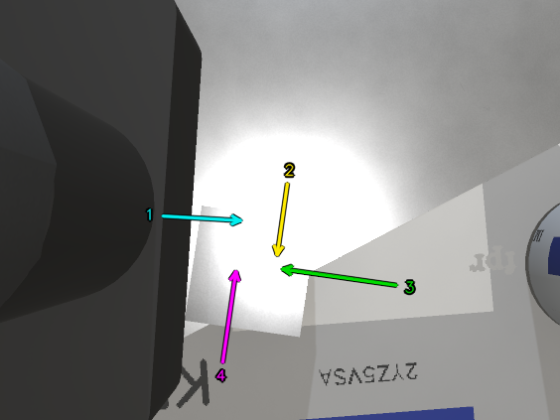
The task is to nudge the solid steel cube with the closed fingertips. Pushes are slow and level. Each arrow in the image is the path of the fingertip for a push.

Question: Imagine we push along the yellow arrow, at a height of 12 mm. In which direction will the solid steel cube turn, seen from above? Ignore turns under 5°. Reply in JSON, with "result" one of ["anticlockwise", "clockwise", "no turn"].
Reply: {"result": "clockwise"}
